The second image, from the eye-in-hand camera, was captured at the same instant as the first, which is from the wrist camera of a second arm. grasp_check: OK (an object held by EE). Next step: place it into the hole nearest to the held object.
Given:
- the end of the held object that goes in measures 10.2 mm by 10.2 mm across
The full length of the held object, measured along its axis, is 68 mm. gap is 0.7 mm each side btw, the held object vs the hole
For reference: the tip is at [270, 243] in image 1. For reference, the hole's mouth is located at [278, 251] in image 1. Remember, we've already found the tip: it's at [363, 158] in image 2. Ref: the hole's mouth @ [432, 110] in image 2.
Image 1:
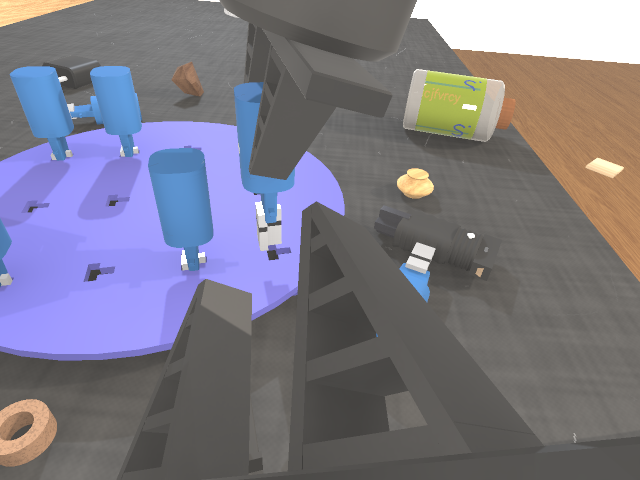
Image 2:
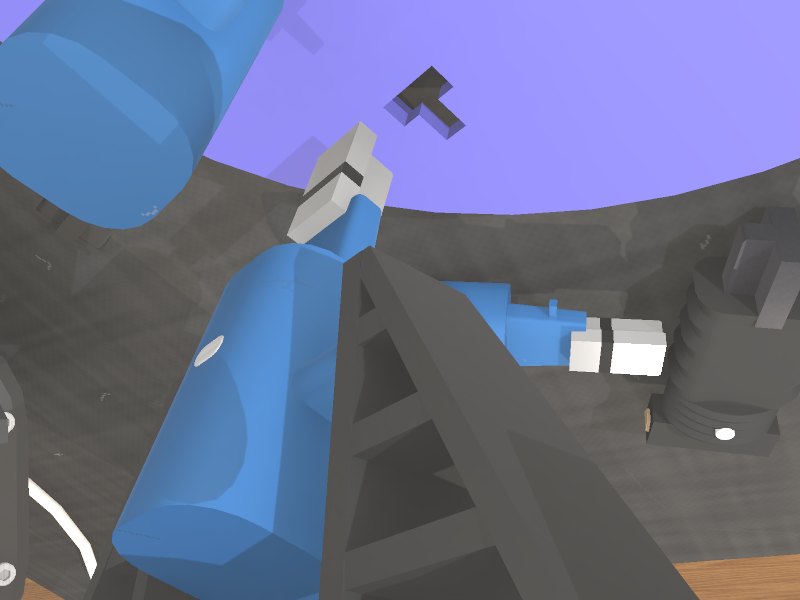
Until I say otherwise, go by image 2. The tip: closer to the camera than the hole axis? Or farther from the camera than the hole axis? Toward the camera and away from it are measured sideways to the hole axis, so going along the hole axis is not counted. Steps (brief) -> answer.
Image 2: tip at [363, 158], hole at [432, 110]
Image 1: tip at [270, 243], hole at [278, 251]
Let g be the gap along the axis, d the offset away from image 2's camera, and s the offset to the right in image 2
s ≈ -8.5 mm
In image 2 it looks 9.6 mm out along the axis: 0.56 g + 0.83 d + 0.05 s = 9.6
In image 1 it looks 3.8 mm out along the axis: 0.77 g - 0.49 d + 0.41 s = 3.8
Solving: g = 12.0 mm, d = 4.0 mm
Answer: farther
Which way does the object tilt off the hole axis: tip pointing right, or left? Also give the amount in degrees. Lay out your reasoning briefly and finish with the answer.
Tip at [363, 158]
50 mm back along its center line: [275, 416]
If it were straight, that would be at [280, 419]
The difference has a component of 5.8 px left
At about 8.72 px/mm, that's 5.8 / 8.72 = 0.7 mm
Its rear end leans asin(0.7 / 50) = 1° that way, so its tip points right
Answer: right, 1°
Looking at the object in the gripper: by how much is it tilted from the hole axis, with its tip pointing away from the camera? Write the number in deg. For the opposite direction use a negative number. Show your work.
If it were straight, the object would be seen about 39° from end-on
It's seen about 38° from end-on
Its rear end leans 39 - 38 = 1° closer to the camera, so its tip points farther from the camera
Answer: 1
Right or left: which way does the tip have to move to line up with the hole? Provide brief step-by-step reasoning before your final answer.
Tip at [363, 158], hole at [432, 110]
Gap along the axis ≈ 12.0 mm
Pushed straight in, it lands at [377, 115]
Its miss has a component of 51.0 px left
Scale that way ≈ 6.01 px/mm
Offset = 51.0 / 6.01 = 8.5 mm
Answer: right
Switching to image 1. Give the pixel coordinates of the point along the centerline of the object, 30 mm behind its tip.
[267, 185]
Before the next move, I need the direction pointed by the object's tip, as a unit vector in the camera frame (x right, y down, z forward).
[-0.05, 0.79, 0.61]
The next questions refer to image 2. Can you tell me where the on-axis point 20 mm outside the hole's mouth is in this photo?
[413, 186]
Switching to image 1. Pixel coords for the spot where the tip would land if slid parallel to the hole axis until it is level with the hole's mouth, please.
[270, 262]
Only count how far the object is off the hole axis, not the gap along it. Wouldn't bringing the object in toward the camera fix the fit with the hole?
No
